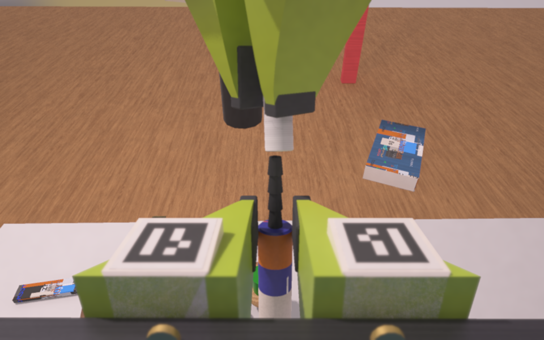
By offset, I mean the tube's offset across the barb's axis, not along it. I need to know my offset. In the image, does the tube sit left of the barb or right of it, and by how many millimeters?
Right of it, 1 mm
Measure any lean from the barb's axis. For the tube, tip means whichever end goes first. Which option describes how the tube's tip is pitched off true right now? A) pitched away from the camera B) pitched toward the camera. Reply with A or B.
B
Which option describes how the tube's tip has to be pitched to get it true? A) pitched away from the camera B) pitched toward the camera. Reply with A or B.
A
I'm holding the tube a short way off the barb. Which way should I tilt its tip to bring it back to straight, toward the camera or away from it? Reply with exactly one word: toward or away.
away
